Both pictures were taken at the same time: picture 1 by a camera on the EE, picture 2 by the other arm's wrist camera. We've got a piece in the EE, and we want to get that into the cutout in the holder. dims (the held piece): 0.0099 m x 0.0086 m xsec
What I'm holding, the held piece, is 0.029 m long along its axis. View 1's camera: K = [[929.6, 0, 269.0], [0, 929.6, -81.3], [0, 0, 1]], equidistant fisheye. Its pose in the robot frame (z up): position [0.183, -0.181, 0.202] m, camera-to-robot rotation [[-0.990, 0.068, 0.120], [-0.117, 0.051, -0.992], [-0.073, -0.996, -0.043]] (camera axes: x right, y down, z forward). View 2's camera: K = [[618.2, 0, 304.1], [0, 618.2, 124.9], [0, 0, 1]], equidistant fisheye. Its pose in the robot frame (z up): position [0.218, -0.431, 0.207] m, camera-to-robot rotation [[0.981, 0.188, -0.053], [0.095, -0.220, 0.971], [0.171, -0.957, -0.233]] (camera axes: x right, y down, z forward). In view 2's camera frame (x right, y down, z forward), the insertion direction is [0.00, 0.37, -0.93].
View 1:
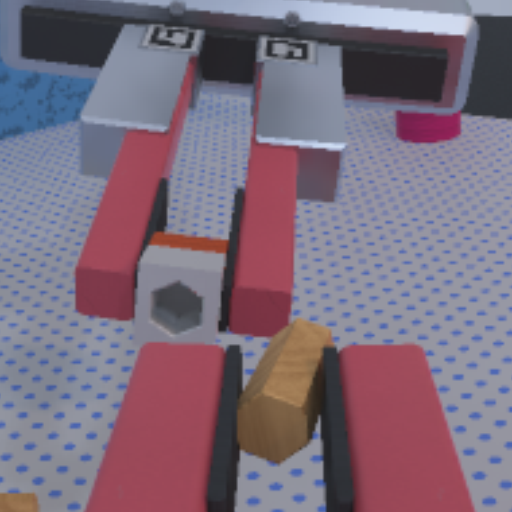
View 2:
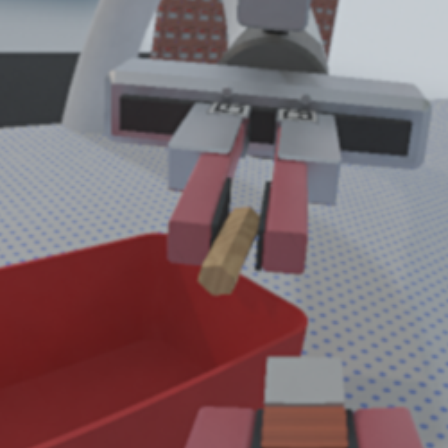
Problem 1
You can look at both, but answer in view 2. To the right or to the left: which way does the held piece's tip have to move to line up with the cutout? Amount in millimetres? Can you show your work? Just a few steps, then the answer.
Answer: Tip at (216, 280), cutout at (304, 385)
Gap along the axis ≈ 28.6 mm
Pushed straight in, it lands at (199, 362)
Its miss has a component of 106.8 px to the left
Scale that way ≈ 4.94 px/mm
Offset = 106.8 / 4.94 = 21.6 mm
Answer: 21.6 mm right
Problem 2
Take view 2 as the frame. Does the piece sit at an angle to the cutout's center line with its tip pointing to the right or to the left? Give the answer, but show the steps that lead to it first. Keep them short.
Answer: Tip at (216, 280)
20 mm back along its center line: (237, 237)
If it were straight, that would be at (225, 236)
The difference has a component of 12.3 px to the right
At about 3.75 px/mm, that's 12.3 / 3.75 = 3.3 mm
Its back end leans asin(3.3 / 20) = 9° that way, so its tip points to the left
Answer: Left
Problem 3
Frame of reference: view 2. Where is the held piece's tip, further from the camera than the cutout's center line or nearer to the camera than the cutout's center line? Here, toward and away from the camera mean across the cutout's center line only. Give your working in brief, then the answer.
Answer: View 2: tip at (216, 280), cutout at (304, 385)
View 1: tip at (304, 348), cutout at (176, 309)
Let g be the gap along the axis, d the offset away from view 2's camera, and s the offset to the right in view 2
s ≈ -21.6 mm
In view 2 it looks 24.7 mm out along the axis: 0.72 g - 0.69 d - 0.08 s = 24.7
In view 1 it looks -0.1 mm out along the axis: 0.34 g + 0.89 d + 0.31 s = -0.1
Solving: g = 28.6 mm, d = -3.5 mm
Answer: Nearer
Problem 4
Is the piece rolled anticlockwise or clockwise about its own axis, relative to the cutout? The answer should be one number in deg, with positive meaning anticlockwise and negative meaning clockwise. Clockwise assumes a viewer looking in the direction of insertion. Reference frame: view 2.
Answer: 17
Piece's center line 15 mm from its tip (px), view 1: (289, 385)
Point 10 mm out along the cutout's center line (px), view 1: (170, 328)
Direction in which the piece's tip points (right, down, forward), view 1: [0.17, 0.11, 0.98]
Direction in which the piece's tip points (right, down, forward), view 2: [-0.17, 0.37, -0.91]
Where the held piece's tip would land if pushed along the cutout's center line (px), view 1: (300, 290)
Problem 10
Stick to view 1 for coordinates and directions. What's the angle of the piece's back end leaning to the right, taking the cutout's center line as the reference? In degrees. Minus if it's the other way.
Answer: -10
